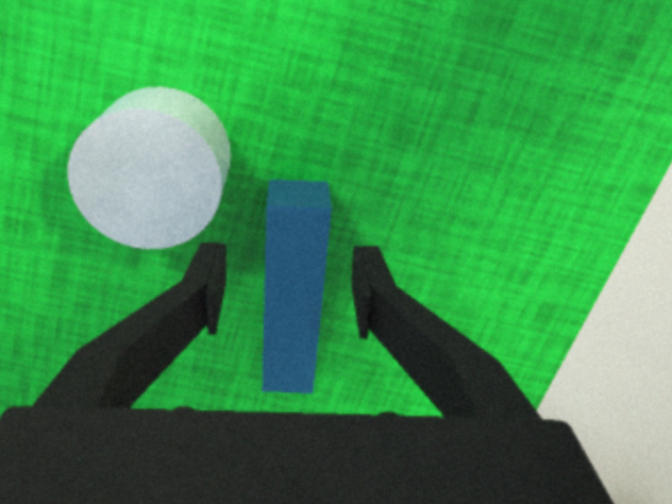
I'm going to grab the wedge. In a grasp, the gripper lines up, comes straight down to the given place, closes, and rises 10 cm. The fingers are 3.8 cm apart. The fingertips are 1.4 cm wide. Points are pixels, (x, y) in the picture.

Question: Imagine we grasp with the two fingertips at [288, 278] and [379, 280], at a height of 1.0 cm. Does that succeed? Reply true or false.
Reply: false
